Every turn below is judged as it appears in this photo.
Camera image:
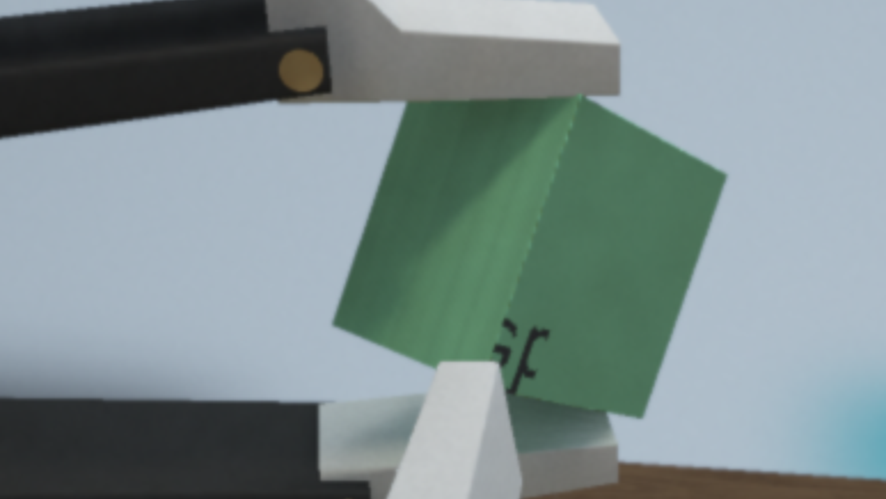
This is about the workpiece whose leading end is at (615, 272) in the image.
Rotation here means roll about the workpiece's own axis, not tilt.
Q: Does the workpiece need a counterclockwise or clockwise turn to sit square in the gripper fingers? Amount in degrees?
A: 30° counterclockwise
